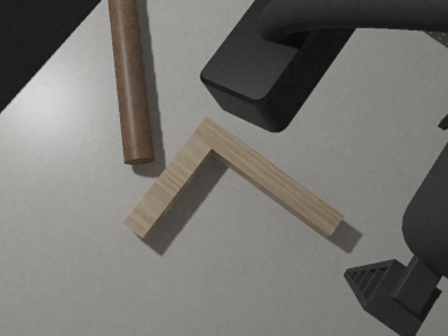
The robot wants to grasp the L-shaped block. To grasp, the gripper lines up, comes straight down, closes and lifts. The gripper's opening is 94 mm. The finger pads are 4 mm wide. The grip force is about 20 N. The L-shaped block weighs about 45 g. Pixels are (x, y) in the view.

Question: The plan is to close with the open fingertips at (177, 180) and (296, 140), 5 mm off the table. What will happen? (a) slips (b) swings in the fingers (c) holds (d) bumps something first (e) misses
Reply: d
